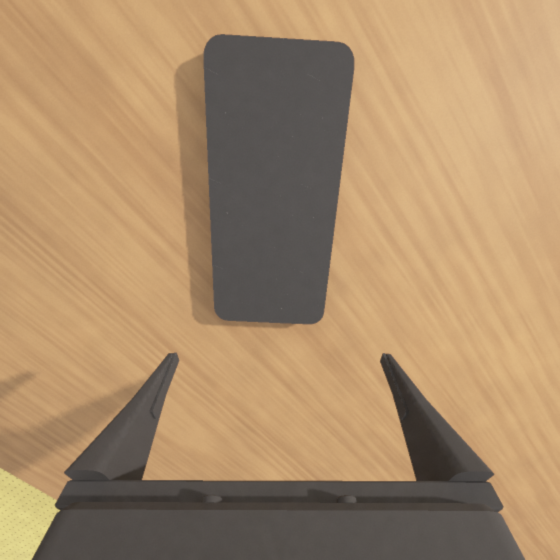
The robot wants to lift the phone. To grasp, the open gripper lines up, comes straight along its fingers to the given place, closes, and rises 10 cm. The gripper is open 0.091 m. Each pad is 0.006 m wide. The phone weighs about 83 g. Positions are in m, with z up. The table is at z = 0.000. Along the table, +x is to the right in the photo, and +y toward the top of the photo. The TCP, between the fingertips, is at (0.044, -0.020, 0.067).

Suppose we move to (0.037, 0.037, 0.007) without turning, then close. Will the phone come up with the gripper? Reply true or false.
true

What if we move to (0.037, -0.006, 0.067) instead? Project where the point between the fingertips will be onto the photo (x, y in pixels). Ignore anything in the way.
(264, 330)

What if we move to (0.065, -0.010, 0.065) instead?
(328, 335)
